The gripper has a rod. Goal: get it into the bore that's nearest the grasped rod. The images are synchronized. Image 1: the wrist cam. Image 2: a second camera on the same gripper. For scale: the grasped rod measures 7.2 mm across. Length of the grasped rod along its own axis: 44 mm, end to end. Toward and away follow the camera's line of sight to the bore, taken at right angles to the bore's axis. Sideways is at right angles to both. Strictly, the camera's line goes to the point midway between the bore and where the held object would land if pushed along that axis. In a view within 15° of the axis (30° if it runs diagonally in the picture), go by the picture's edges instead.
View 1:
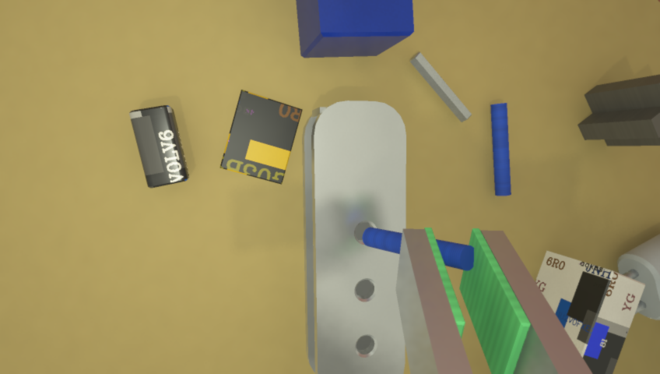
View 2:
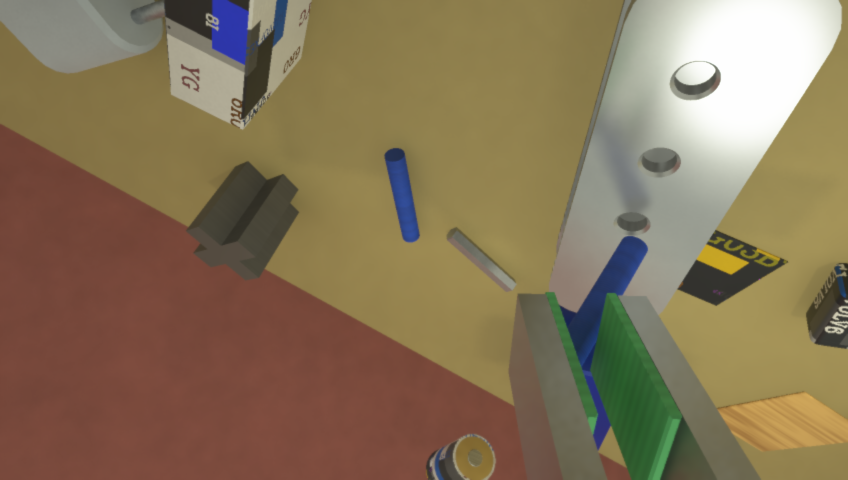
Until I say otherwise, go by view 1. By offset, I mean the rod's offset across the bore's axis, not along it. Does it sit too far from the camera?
No.
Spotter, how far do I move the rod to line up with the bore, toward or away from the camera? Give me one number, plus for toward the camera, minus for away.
-1.0 mm
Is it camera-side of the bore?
Yes.
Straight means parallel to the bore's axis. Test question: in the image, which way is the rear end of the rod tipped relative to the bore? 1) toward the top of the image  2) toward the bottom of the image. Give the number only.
1
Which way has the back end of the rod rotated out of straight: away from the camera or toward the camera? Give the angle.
Away from the camera, 15°
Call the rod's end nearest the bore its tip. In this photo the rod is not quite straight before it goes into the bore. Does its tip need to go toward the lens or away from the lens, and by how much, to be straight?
Away from the lens, 15°
